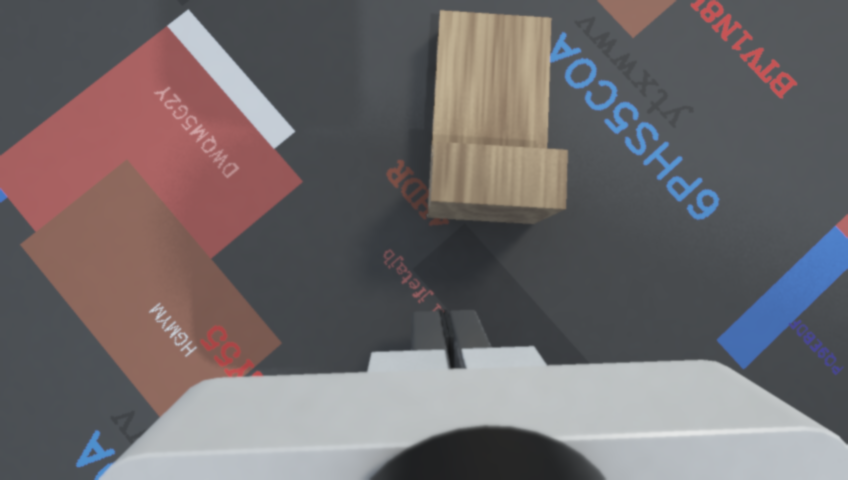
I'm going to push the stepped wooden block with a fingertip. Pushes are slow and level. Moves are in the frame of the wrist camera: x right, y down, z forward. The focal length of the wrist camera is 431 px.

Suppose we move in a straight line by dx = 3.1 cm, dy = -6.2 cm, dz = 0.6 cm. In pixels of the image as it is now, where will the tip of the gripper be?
(522, 177)

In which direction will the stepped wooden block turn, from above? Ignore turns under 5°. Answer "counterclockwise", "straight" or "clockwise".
counterclockwise
